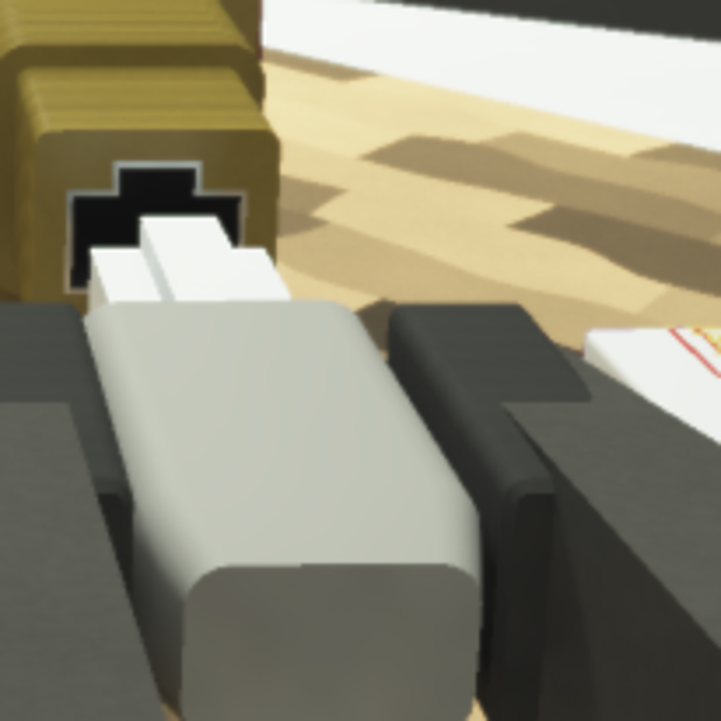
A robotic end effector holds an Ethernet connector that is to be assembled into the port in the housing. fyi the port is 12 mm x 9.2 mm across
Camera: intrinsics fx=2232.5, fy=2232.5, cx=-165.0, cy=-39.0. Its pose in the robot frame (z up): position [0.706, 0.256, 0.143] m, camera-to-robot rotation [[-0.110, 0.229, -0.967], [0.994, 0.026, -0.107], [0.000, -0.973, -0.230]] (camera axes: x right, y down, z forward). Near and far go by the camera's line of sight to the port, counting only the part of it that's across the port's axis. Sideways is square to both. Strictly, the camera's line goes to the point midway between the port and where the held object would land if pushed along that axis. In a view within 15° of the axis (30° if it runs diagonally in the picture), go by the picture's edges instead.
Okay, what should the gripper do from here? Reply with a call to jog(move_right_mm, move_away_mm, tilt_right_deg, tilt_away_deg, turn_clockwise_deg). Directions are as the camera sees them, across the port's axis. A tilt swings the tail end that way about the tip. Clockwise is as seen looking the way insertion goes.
jog(0.1, 0.0, 0, -1, 0)

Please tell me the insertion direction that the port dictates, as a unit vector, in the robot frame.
[-0.99, -0.12, 0.00]

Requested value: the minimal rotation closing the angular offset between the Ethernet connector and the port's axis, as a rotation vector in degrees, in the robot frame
[0, -1, -1]

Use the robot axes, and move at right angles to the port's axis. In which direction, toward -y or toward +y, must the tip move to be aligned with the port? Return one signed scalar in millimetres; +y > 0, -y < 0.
0
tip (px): (174, 292)
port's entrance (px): (155, 242)
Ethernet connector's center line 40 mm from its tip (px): (306, 599)
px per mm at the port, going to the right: 14.0
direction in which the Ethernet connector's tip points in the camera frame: [-0.02, -0.24, 0.97]
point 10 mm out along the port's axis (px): (176, 295)
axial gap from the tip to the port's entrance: 9 mm
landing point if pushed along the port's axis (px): (154, 243)
